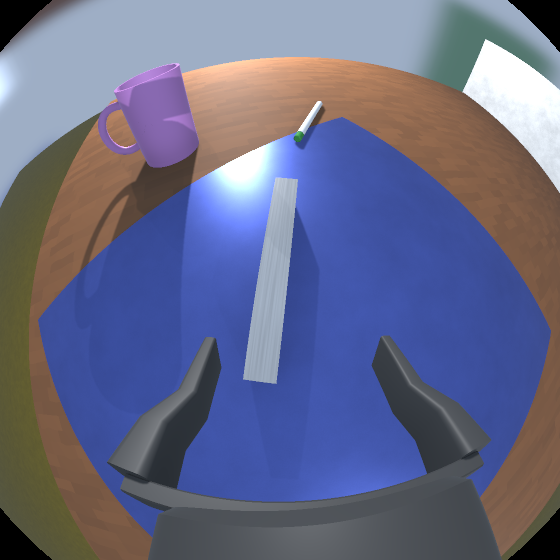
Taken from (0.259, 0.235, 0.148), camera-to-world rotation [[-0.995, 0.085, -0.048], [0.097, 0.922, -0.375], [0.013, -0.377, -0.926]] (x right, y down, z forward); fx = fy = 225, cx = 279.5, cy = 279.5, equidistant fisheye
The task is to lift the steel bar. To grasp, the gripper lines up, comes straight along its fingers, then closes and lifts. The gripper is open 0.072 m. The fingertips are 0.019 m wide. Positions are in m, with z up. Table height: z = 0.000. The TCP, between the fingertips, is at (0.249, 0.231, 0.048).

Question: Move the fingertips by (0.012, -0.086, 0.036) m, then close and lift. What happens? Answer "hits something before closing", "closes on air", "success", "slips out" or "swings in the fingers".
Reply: closes on air
